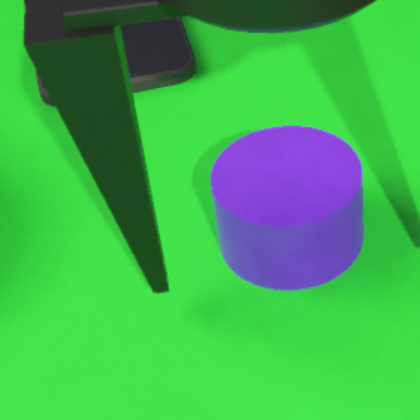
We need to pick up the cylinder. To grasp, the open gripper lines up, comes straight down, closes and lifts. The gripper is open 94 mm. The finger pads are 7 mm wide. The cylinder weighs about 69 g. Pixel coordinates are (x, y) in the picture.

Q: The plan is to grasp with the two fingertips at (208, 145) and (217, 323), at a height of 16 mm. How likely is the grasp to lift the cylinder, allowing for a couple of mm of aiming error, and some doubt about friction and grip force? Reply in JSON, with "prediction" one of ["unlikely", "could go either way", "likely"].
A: {"prediction": "unlikely"}
